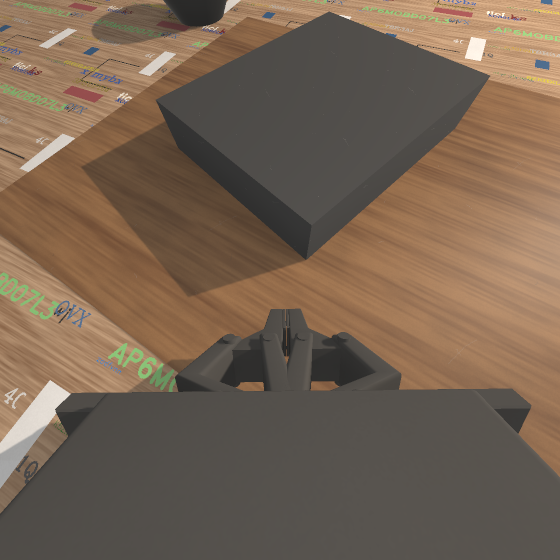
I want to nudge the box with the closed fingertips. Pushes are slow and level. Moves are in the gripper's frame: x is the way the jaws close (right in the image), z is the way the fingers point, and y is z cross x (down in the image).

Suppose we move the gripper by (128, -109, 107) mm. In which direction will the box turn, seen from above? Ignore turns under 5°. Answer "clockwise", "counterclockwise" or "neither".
neither

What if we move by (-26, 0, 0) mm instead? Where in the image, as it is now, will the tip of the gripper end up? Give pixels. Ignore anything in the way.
(234, 323)

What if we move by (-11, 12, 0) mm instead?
(265, 342)

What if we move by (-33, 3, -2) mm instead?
(220, 331)

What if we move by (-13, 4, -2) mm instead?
(260, 331)
